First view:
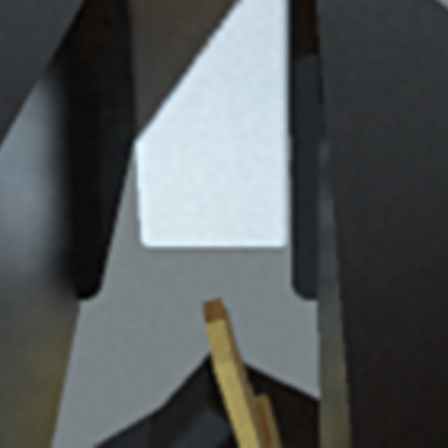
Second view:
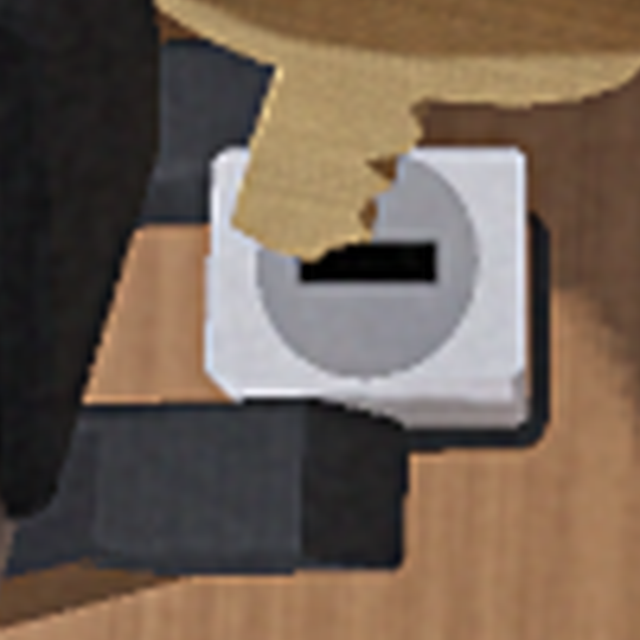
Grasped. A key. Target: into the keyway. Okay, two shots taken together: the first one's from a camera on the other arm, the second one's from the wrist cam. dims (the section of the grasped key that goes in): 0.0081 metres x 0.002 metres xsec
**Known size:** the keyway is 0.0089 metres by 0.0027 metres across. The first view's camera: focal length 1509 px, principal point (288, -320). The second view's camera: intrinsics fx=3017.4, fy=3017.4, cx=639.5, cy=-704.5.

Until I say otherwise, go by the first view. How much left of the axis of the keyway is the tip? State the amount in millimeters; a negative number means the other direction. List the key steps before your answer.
Tip at (213, 310), keyway at (219, 168)
Gap along the axis ≈ 15.6 mm
Pushed straight in, it lands at (209, 192)
Its miss has a component of 10.7 px left
Scale that way ≈ 10.27 px/mm
Offset = 10.7 / 10.27 = 1.0 mm
Final answer: +1.0
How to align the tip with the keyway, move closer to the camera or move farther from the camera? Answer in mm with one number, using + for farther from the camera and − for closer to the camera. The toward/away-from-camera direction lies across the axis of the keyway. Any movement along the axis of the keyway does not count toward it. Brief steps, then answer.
Tip at (213, 310), keyway at (219, 168)
Gap along the axis ≈ 15.6 mm
Pushed straight in, it lands at (209, 192)
Its miss has a component of 23.8 px closer to the camera
Scale that way ≈ 7.38 px/mm
Offset = 23.8 / 7.38 = 3.2 mm
Final answer: +3.2
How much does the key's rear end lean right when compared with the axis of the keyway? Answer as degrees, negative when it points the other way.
+9
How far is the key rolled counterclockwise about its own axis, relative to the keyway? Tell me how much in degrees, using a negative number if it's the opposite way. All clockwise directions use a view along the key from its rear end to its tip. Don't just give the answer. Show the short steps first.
Across its tip, its midline runs from (203, 313) to (222, 308)
Matched to the keyway, that would run from (203, 311) to (222, 309)
So it's rolled about 9° clockwise
Final answer: -9
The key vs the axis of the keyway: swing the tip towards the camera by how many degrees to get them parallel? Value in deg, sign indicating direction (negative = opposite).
-10
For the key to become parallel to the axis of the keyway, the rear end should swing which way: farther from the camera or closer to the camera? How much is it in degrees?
10° closer
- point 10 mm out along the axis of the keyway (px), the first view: (221, 244)
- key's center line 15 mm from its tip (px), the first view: (237, 389)
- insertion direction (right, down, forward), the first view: [0.00, -0.91, -0.42]
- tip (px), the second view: (296, 239)
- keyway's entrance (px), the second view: (367, 262)
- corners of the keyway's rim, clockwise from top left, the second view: (298, 240), (438, 239), (437, 283), (296, 285)
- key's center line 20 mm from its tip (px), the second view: (339, 128)
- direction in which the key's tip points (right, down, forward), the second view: [-0.21, 0.55, 0.81]
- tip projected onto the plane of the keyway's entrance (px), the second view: (315, 276)
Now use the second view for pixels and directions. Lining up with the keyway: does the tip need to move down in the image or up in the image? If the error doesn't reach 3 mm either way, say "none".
none
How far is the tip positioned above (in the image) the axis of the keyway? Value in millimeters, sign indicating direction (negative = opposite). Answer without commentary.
-0.9
